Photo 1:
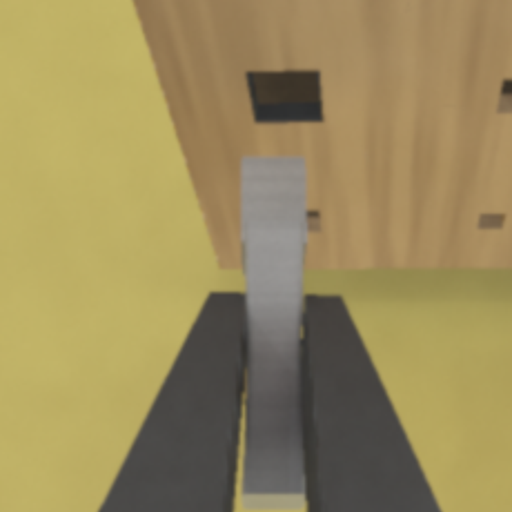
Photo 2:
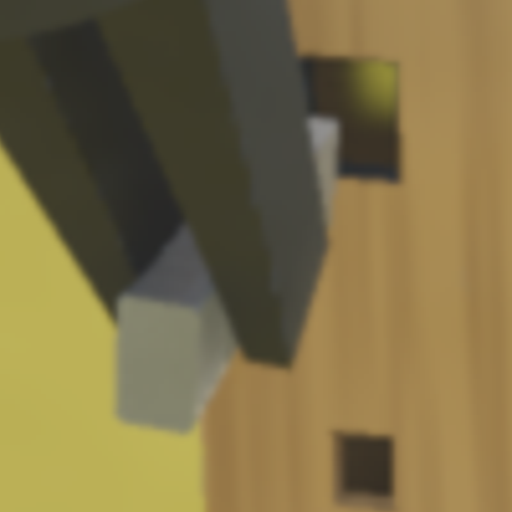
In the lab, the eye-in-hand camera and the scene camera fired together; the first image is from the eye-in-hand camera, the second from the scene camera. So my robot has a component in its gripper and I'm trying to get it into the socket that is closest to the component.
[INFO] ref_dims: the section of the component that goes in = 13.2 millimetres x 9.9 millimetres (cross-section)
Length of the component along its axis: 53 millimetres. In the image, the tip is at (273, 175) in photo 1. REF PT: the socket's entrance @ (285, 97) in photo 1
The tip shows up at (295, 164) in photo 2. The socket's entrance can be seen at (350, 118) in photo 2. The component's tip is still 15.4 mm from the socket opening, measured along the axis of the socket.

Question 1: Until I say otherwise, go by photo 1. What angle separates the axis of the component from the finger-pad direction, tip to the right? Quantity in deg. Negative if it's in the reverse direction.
-2
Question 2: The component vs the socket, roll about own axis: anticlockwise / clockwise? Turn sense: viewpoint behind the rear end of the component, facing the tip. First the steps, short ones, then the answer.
Across its tip, its midline runs from (244, 175) to (301, 175)
Matched to the socket, that would run from (244, 176) to (301, 173)
So it's rolled about 6° clockwise
Answer: clockwise
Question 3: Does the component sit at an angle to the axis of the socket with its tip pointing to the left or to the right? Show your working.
Tip at (273, 175)
50 mm back along its center line: (273, 483)
If it were straight, that would be at (262, 480)
The difference has a component of 11.1 px to the right
At about 6.93 px/mm, that's 11.1 / 6.93 = 1.6 mm
Its rear end leans asin(1.6 / 50) = 2° that way, so its tip points to the left
Answer: left
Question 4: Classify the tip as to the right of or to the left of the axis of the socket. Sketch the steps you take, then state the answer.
Tip at (273, 175), socket at (285, 97)
Gap along the axis ≈ 15.4 mm
Pushed straight in, it lands at (275, 97)
Its miss has a component of 10.5 px to the left
Scale that way ≈ 5.9 px/mm
Offset = 10.5 / 5.9 = 1.8 mm
Answer: left
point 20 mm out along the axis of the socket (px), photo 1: (283, 200)
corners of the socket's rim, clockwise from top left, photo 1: (248, 73), (316, 71), (320, 120), (257, 122)
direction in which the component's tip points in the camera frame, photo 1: [0.01, -0.95, 0.31]
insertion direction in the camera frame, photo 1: [0.04, -0.94, 0.35]
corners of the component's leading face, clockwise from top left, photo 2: (259, 108), (337, 122), (332, 219), (255, 205)
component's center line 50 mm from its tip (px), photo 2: (163, 354)
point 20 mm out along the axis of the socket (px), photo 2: (297, 181)
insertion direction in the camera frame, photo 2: [0.31, -0.33, 0.89]
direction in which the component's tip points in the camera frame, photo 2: [0.28, -0.38, 0.88]
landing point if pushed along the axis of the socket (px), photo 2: (336, 116)
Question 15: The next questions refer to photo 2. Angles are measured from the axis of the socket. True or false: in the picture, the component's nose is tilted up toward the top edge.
True
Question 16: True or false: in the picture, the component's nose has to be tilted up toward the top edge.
False
